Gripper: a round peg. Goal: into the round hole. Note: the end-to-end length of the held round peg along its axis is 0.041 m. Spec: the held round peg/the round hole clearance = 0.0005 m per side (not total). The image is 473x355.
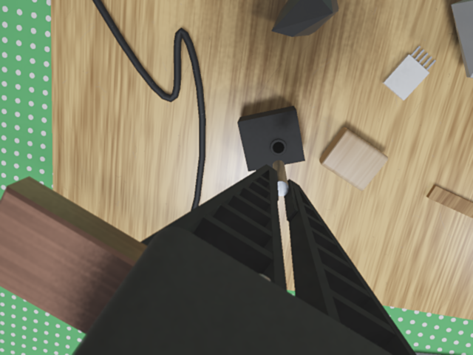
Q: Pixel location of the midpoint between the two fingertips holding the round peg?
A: [279, 179]
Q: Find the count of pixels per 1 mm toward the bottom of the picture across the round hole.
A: 1.5
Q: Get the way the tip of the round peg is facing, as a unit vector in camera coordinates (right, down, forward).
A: [0.07, -0.28, 0.96]
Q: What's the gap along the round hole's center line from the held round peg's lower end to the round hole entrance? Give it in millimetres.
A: Can't tell exactly from nearly end-on: about 35 to 61 mm. A side view would settle it.
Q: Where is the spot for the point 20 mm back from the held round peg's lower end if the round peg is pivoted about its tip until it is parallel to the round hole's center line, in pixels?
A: [279, 176]
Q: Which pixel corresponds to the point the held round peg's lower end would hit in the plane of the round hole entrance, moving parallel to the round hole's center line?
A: [276, 149]
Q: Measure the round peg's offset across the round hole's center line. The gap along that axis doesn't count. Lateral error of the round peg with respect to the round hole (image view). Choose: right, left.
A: Left
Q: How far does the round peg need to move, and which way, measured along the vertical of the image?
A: 1.1 mm toward the top
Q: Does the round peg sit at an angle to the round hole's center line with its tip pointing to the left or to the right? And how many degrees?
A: 0 deg
